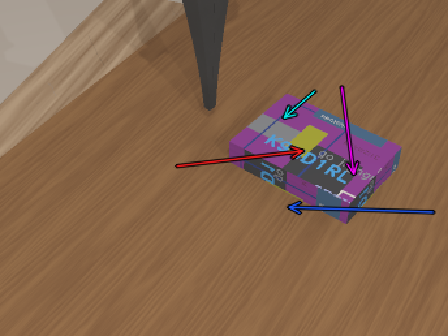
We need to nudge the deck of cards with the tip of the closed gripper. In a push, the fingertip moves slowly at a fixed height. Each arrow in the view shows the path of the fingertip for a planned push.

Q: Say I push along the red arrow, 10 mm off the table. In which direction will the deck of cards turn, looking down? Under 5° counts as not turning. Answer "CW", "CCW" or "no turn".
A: CW
